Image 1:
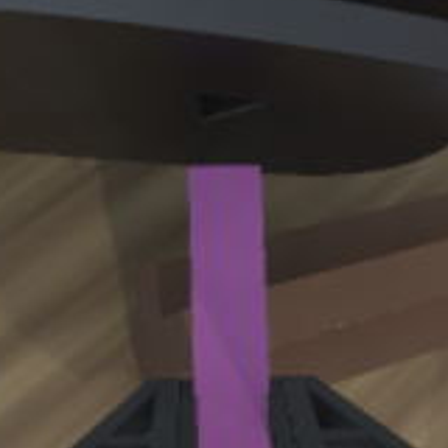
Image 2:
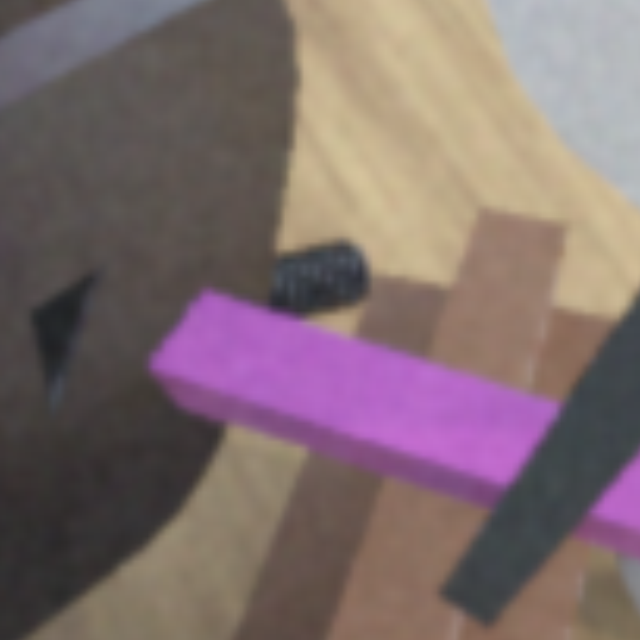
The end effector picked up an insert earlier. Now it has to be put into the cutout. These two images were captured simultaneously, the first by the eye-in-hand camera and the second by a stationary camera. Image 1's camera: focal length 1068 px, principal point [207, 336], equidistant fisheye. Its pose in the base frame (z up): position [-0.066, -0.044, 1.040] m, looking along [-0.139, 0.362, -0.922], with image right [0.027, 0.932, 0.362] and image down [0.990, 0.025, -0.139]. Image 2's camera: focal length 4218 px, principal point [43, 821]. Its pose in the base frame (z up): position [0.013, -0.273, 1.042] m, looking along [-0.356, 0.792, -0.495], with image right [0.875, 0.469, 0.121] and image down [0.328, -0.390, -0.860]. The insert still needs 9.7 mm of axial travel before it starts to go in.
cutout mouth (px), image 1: [218, 106]
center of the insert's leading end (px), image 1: [224, 170]
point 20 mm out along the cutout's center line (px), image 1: [222, 244]
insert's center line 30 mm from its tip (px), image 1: [231, 388]
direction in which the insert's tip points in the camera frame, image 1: [-0.03, -0.99, 0.14]
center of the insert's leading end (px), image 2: [174, 354]
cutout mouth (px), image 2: [64, 330]
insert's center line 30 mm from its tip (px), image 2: [523, 468]
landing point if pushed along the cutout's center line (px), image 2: [66, 318]
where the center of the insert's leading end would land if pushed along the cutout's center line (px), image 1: [222, 104]
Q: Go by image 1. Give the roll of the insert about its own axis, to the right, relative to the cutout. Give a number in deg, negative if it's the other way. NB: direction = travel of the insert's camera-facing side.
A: -21
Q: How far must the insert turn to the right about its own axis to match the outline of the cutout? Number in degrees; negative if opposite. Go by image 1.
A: +21
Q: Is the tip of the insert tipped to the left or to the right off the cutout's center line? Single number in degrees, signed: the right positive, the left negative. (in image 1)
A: 0
